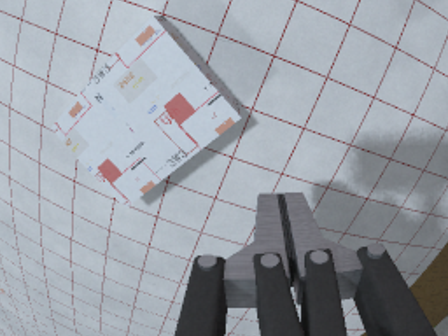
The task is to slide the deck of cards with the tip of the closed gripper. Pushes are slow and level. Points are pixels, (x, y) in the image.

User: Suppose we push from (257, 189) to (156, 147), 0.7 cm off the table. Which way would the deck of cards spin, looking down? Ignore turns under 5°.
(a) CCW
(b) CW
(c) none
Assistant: b
